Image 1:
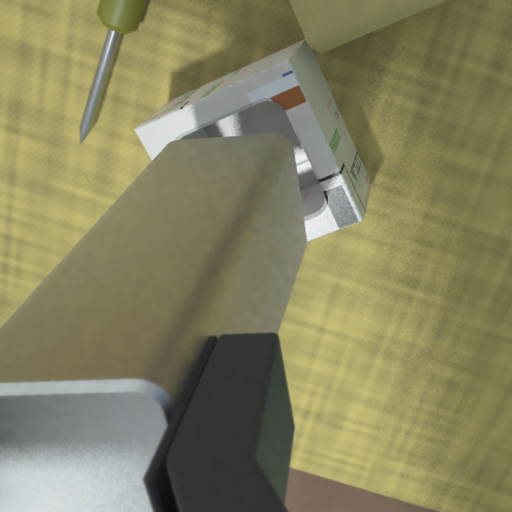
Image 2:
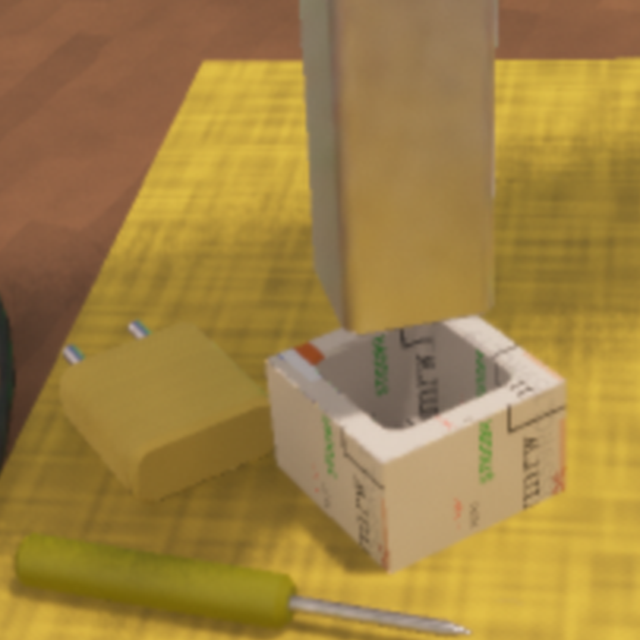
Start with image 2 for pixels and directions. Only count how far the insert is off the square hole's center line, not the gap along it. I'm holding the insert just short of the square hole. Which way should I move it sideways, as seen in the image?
Right.
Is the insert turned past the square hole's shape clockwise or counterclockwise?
clockwise
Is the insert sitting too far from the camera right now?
Yes
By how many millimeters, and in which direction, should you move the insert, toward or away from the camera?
1.1 mm toward the camera
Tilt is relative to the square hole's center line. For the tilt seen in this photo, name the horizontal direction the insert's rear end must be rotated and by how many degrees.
Left, 2°
